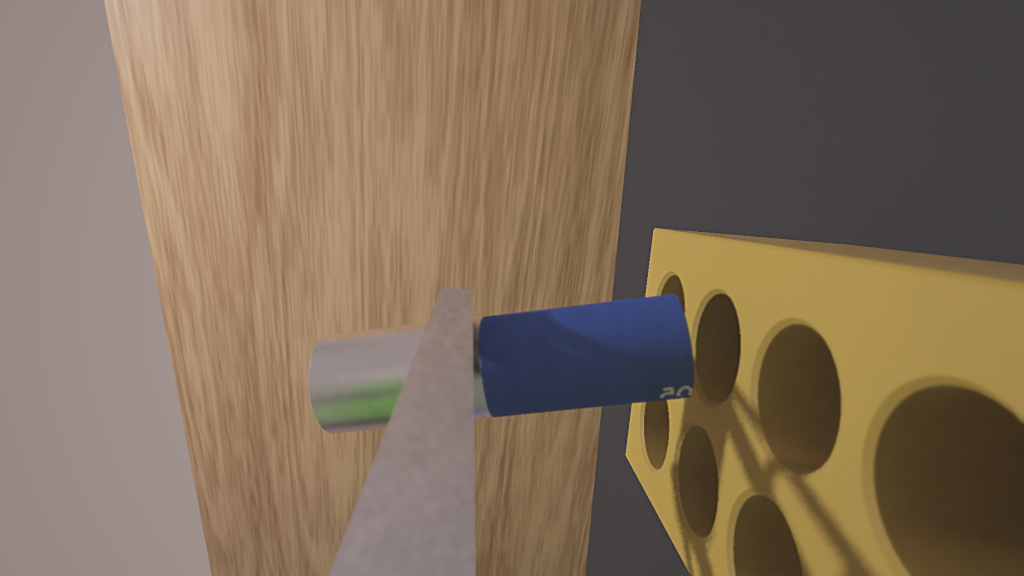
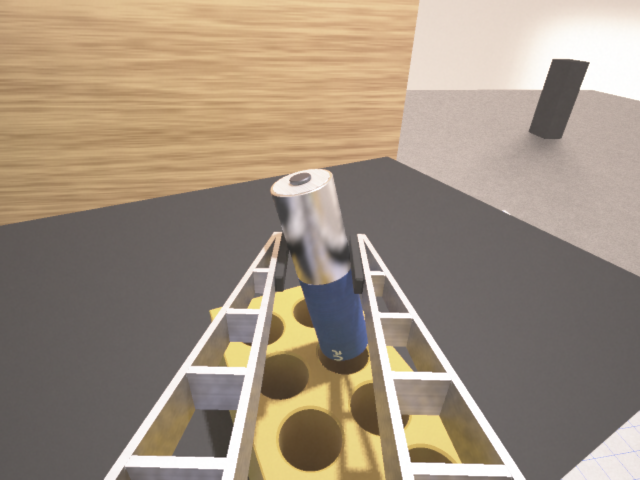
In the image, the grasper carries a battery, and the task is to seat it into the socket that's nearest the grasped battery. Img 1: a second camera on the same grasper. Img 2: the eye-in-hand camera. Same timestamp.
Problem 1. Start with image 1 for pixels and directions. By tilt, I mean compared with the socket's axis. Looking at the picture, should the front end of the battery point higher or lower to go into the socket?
lower
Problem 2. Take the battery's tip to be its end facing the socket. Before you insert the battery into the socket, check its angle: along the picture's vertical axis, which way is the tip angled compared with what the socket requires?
Up
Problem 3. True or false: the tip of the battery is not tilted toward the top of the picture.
False
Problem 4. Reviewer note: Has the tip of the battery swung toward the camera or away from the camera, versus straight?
The tip has swung 10° toward the camera.
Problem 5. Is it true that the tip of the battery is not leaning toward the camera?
No
